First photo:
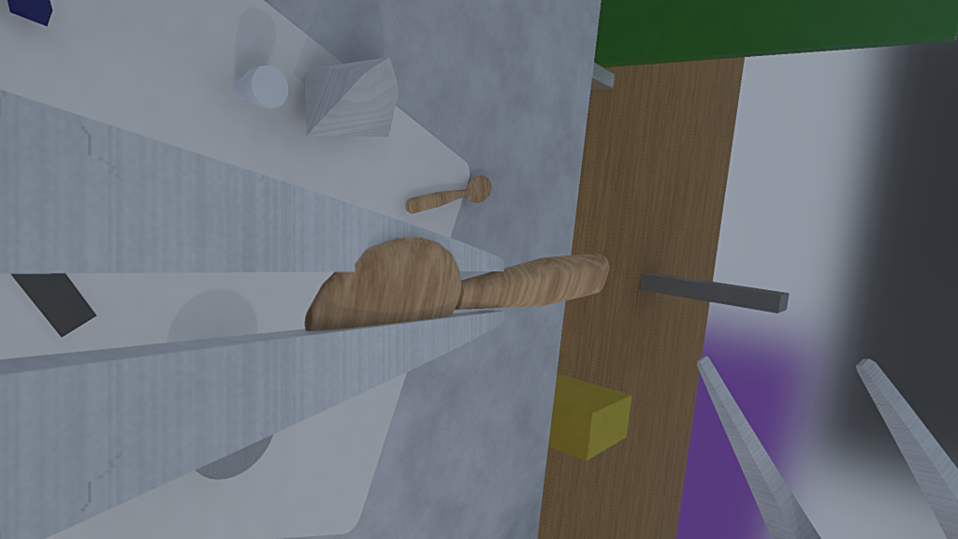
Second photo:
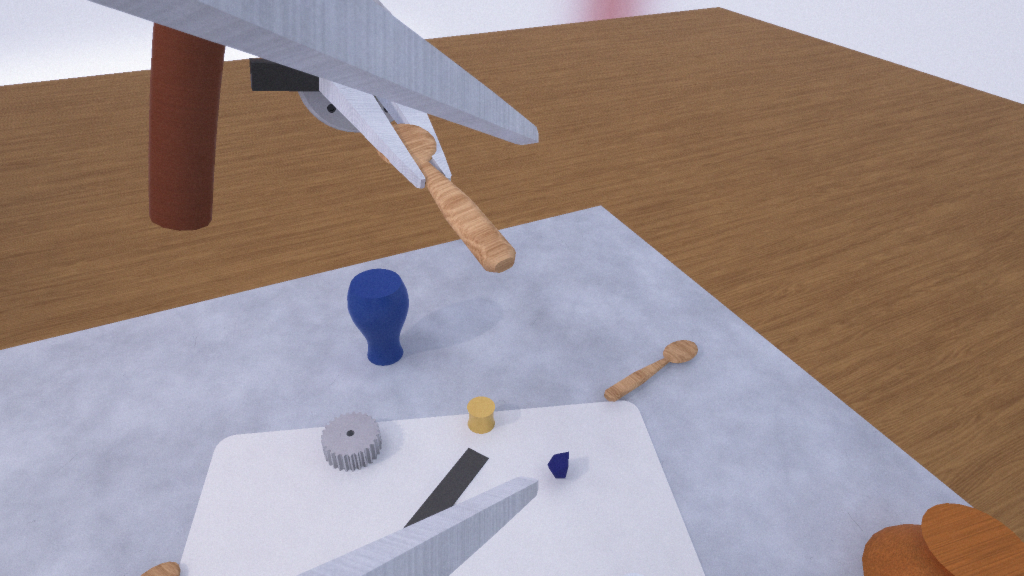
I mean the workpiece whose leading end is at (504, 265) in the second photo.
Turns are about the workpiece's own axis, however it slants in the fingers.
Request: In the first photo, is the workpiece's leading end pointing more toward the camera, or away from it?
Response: Away
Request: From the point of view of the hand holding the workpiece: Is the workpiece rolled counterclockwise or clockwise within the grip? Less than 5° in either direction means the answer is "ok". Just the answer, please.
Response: Clockwise
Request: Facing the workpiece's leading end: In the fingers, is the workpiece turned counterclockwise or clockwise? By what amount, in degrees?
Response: 20° counterclockwise
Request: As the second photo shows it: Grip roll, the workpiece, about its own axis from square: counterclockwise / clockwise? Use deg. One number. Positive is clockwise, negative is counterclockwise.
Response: -20
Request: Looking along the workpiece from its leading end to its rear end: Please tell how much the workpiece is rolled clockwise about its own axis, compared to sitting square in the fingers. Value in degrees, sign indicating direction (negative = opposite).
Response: -20
